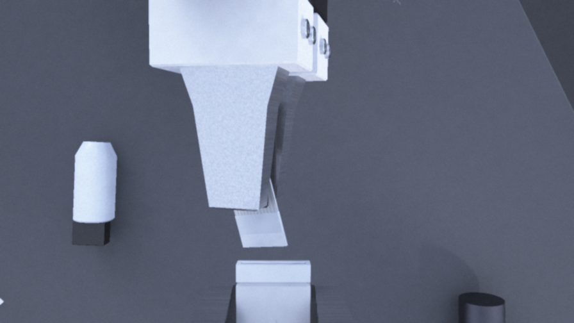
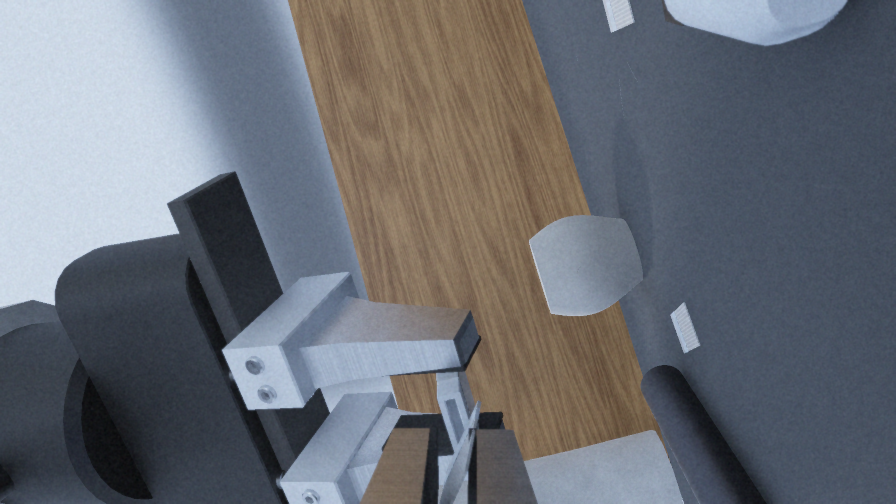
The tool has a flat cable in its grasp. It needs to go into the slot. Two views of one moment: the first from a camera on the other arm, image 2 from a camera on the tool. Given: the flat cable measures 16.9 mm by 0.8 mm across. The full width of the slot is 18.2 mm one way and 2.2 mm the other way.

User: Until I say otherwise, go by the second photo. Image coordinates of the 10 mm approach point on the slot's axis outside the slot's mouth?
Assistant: [462, 462]
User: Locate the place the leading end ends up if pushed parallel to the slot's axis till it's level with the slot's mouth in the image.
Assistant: [463, 422]
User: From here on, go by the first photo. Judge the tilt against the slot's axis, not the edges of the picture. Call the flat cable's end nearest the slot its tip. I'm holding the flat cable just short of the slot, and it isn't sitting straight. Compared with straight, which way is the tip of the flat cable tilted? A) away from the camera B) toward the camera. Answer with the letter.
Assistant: A
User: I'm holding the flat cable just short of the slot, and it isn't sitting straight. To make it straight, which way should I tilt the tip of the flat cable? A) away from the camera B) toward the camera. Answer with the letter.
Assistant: B
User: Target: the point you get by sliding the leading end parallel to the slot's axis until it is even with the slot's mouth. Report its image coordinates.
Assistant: [264, 261]
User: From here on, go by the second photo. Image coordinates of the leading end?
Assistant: [464, 435]
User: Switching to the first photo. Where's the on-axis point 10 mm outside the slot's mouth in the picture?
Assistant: [273, 228]
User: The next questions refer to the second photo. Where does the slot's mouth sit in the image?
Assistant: [460, 433]
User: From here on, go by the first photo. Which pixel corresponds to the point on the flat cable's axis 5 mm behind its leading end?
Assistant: [260, 230]
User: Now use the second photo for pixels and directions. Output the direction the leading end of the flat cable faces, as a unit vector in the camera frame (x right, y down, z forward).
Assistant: [0.11, -0.14, 0.98]
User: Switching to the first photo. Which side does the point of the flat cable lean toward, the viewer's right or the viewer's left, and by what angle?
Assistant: The viewer's right, 14°
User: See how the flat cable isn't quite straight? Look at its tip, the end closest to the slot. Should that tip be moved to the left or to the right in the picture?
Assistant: Left
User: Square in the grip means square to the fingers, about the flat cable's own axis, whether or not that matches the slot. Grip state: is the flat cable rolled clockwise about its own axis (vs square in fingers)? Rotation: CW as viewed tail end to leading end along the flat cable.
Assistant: Yes
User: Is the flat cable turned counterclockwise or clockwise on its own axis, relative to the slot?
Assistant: Clockwise
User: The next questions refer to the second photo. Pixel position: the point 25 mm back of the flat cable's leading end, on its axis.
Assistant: [452, 489]
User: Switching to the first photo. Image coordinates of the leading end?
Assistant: [264, 246]
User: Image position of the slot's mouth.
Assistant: [273, 262]
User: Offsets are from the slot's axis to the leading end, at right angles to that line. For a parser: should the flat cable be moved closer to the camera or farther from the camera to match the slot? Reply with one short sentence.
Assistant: It should be moved closer to the camera.
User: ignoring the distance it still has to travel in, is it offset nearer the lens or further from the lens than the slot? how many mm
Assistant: further from the lens, 1.4 mm
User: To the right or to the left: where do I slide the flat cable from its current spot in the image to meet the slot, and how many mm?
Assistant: To the right, 2.6 mm
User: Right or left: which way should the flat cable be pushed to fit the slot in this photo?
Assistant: It should be pushed to the right.
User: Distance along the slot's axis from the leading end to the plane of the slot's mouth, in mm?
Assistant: 4.5 mm
